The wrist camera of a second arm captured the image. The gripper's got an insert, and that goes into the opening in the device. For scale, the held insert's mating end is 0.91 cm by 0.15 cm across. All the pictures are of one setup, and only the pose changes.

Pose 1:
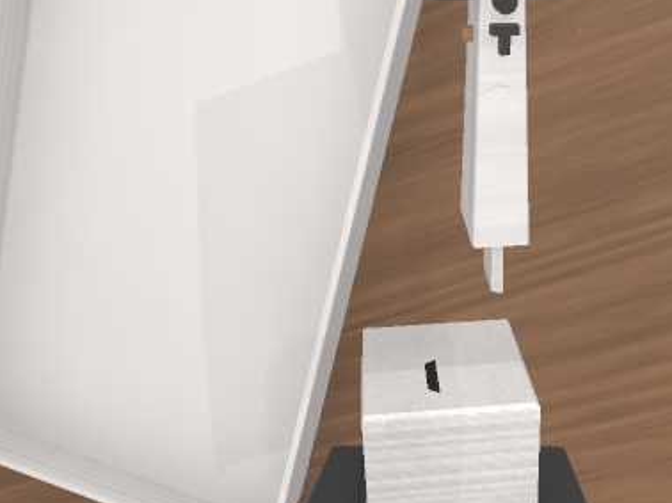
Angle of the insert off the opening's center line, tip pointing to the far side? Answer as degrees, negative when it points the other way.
3
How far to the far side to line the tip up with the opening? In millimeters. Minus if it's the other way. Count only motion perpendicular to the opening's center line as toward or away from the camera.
-0.6
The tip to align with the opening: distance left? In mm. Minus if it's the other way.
9.4
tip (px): (492, 279)
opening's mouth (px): (431, 376)

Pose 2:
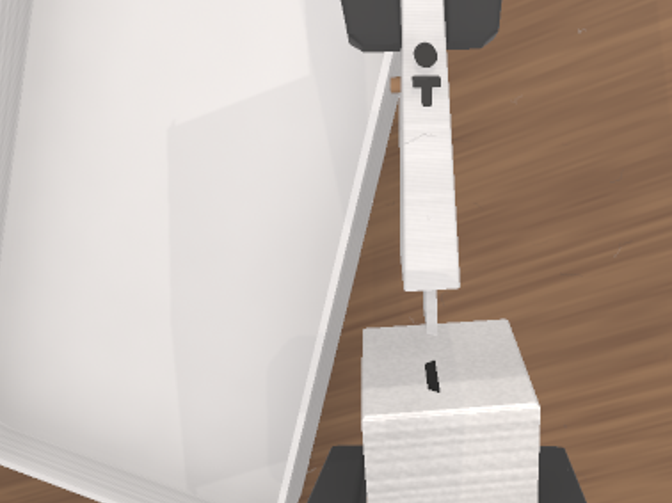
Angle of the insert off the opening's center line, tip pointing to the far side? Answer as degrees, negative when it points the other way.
0
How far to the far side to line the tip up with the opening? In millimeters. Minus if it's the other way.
0.0
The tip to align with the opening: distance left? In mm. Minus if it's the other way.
0.0
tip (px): (430, 322)
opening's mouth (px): (431, 376)

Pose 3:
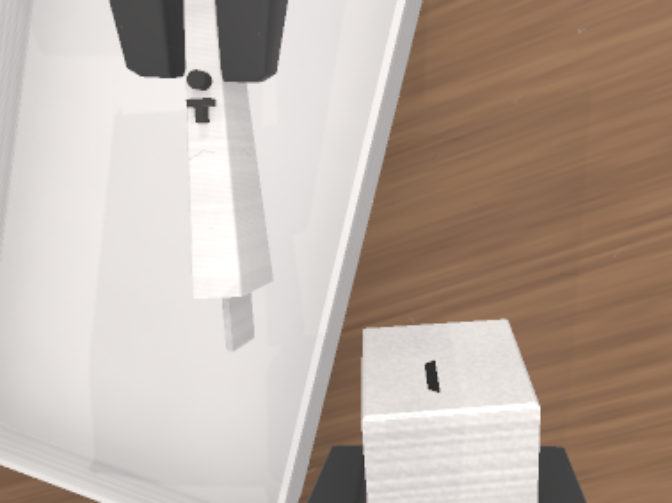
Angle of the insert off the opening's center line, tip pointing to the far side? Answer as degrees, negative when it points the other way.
-16
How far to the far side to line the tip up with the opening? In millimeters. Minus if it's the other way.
-9.0
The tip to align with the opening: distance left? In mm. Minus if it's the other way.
-29.2
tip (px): (239, 344)
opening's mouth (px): (431, 376)

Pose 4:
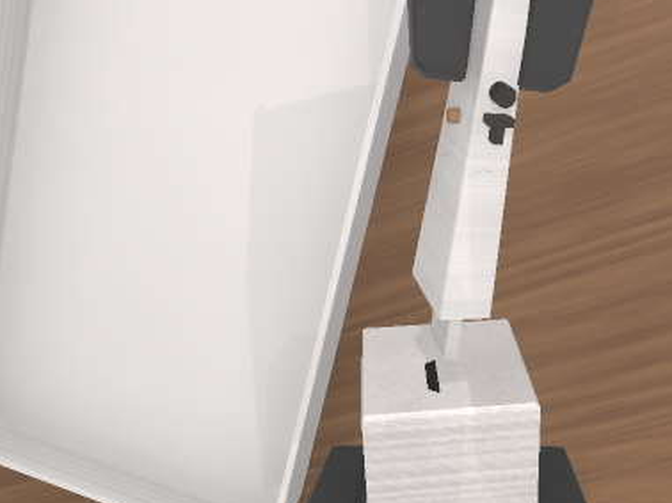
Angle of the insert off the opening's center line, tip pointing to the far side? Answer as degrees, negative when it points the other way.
2
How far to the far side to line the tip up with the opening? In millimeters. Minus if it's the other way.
0.4
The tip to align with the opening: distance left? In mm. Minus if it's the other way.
1.6
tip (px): (441, 345)
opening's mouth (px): (431, 376)

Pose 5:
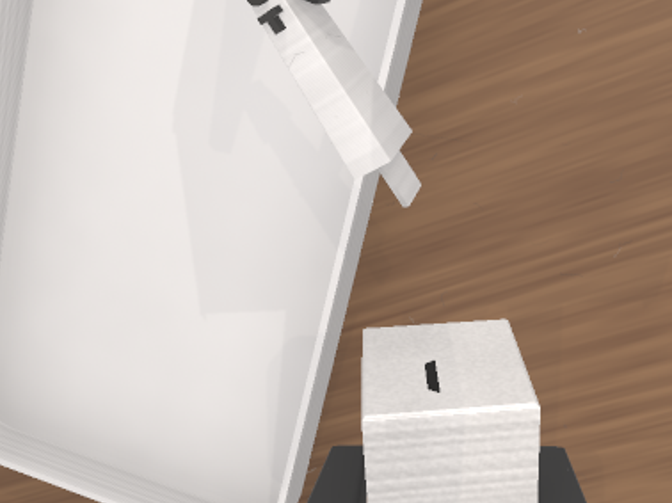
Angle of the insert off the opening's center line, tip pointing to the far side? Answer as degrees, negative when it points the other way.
-2
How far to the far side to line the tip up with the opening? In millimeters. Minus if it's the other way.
-23.7
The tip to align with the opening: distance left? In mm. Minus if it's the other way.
-2.2
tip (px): (412, 197)
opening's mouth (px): (431, 376)

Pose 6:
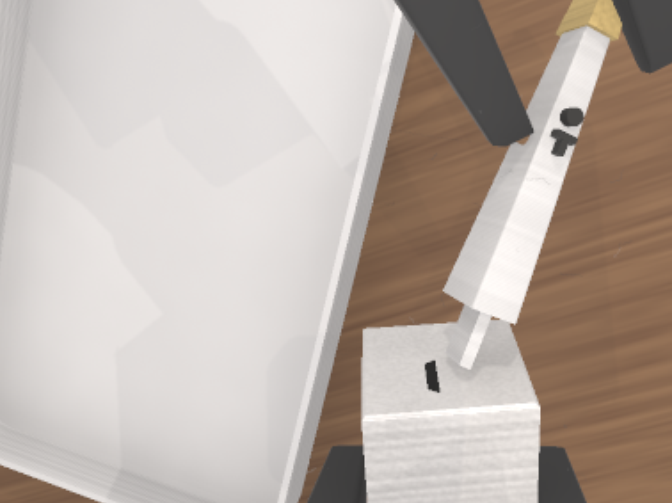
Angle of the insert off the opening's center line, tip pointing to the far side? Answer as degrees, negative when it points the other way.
-23
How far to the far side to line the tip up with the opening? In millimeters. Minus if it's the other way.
-0.6
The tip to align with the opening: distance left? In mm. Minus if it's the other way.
3.8
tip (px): (456, 360)
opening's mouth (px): (431, 376)
